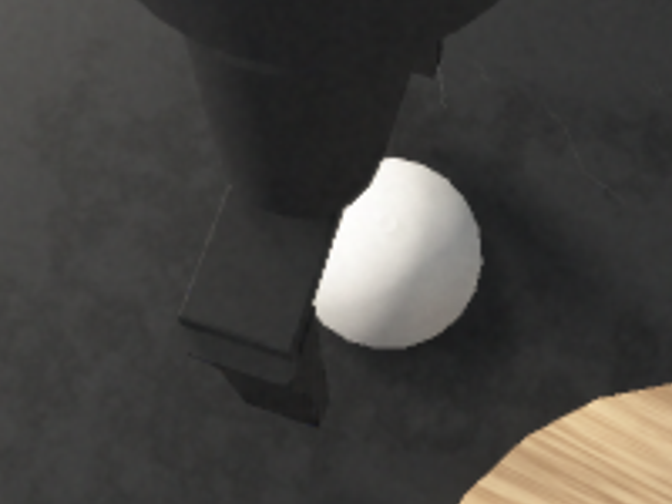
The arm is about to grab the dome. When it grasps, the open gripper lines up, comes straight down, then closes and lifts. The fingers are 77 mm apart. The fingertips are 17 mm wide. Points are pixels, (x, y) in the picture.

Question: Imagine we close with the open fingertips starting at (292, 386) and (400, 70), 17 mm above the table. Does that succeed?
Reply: No.
